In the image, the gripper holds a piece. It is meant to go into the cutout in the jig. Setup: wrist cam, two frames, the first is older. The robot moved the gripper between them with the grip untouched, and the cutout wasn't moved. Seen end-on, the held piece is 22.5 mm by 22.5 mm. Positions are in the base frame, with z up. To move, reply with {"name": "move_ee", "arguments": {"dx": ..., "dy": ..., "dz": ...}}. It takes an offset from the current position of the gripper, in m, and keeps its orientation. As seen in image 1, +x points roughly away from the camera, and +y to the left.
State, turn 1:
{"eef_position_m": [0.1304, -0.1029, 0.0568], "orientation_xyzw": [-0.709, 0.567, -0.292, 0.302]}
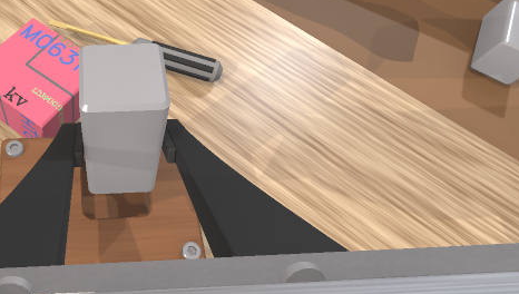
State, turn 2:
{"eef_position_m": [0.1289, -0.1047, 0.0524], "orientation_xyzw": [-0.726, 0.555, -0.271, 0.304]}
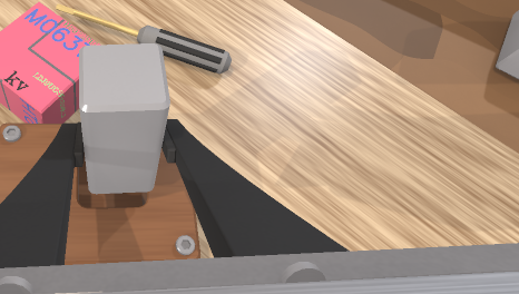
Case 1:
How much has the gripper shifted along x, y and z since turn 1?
[-0.0015, -0.0018, -0.0044]

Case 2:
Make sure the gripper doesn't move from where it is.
{"name": "move_ee", "arguments": {"dx": 0.0000, "dy": 0.0000, "dz": 0.0000}}
